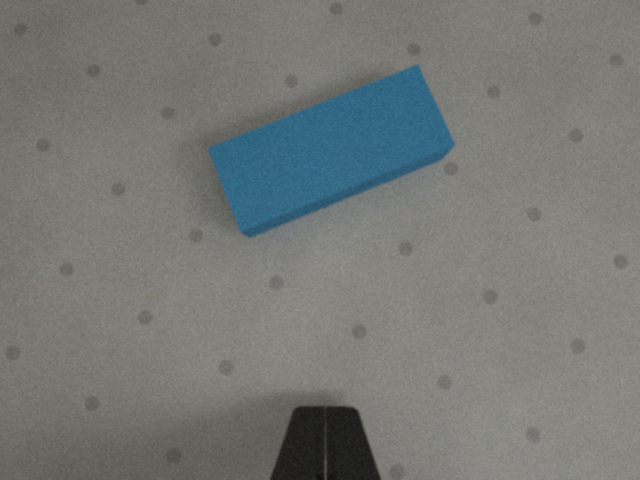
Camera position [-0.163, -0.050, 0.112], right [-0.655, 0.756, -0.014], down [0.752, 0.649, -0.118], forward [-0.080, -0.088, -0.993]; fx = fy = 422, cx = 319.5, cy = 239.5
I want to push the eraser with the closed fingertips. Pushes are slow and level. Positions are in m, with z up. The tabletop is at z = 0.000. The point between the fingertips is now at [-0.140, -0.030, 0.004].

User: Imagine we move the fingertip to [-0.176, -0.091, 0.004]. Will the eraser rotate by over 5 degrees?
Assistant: Yes
